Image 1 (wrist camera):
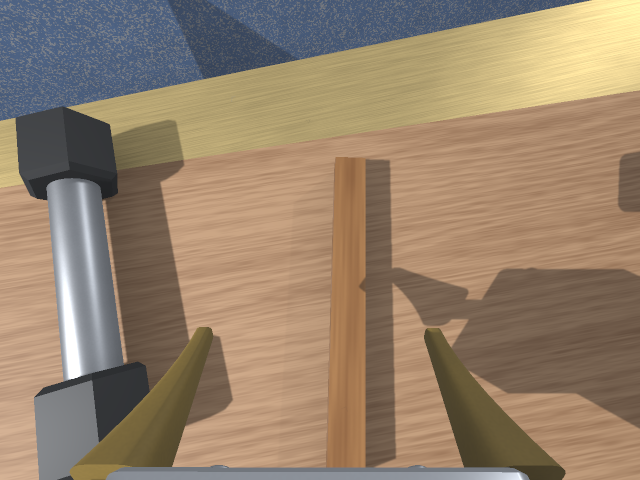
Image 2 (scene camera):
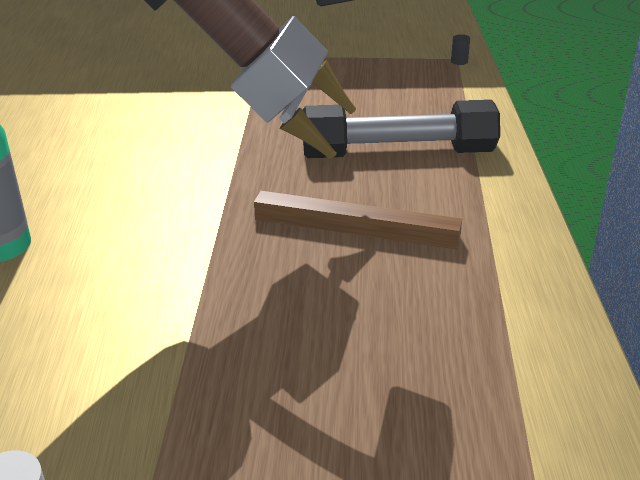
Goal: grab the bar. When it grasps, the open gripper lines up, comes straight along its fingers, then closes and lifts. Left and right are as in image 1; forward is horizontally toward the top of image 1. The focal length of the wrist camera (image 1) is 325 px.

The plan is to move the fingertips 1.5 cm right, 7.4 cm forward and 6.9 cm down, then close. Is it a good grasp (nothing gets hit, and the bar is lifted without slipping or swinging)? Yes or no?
Yes

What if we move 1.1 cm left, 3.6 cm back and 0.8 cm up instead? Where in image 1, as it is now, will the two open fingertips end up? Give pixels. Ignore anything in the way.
(154, 468) and (405, 469)

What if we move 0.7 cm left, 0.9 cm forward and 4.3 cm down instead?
(229, 310) and (380, 310)

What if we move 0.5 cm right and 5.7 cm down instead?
(258, 330) and (398, 330)

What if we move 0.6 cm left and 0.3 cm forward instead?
(193, 324) and (405, 324)
